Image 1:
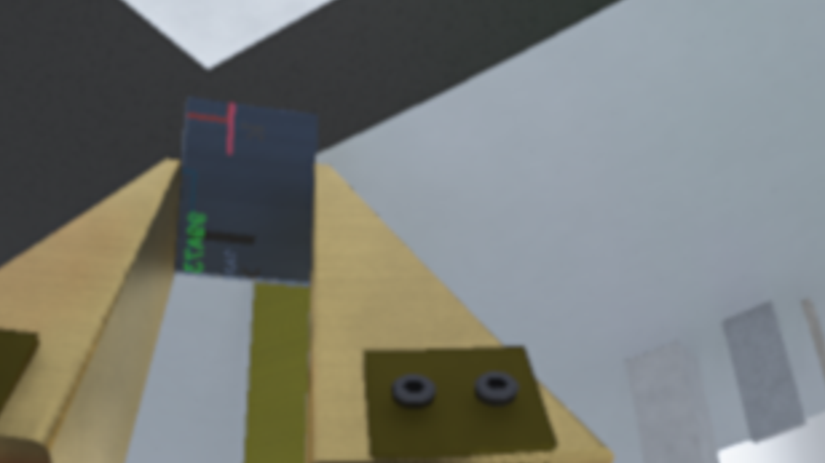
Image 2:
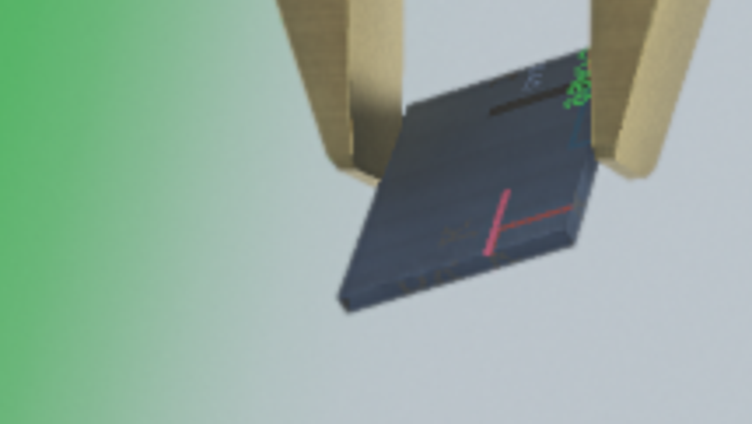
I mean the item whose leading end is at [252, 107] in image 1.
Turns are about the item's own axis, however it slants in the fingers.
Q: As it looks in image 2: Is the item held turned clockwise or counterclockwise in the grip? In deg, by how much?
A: counterclockwise, 17°
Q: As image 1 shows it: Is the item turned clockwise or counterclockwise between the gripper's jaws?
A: clockwise
